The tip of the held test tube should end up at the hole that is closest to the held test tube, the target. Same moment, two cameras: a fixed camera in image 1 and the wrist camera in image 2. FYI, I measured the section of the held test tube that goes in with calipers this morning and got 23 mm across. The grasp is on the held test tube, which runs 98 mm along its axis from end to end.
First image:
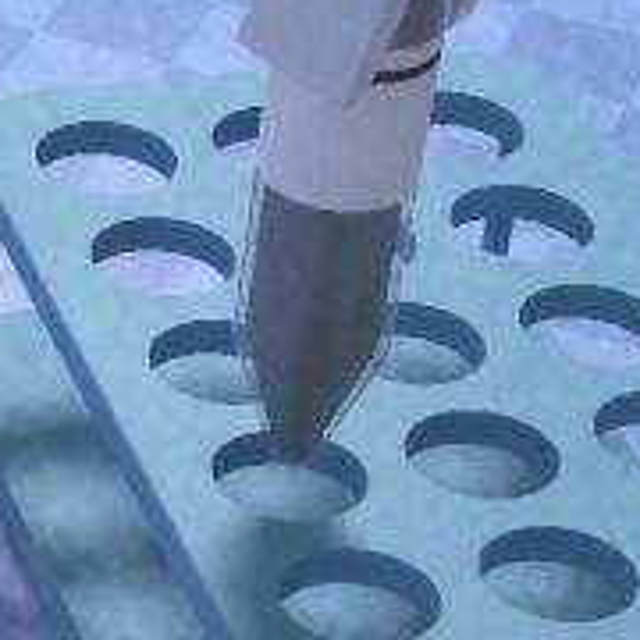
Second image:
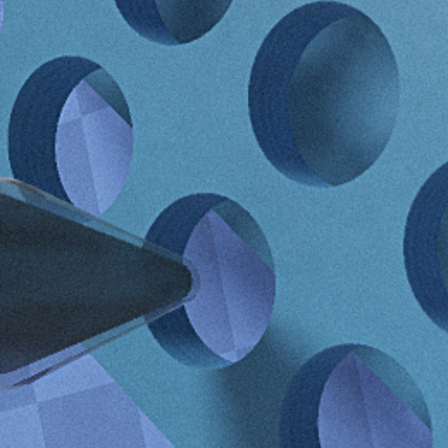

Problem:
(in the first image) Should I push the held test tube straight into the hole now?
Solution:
Yes. It's lined up and straight, so guide it straight in.
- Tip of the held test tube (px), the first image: (292, 457)
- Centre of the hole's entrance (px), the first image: (289, 474)
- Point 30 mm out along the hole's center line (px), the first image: (317, 300)
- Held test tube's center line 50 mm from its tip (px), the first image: (339, 158)
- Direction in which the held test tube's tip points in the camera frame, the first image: [-0.05, 0.72, 0.70]
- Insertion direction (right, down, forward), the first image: [-0.05, 0.72, 0.70]
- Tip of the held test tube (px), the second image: (183, 280)
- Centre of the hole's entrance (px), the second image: (204, 281)
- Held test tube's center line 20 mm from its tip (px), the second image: (7, 283)
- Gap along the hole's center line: 3 mm
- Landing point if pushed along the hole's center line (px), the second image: (204, 280)
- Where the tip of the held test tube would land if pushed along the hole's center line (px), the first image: (289, 474)
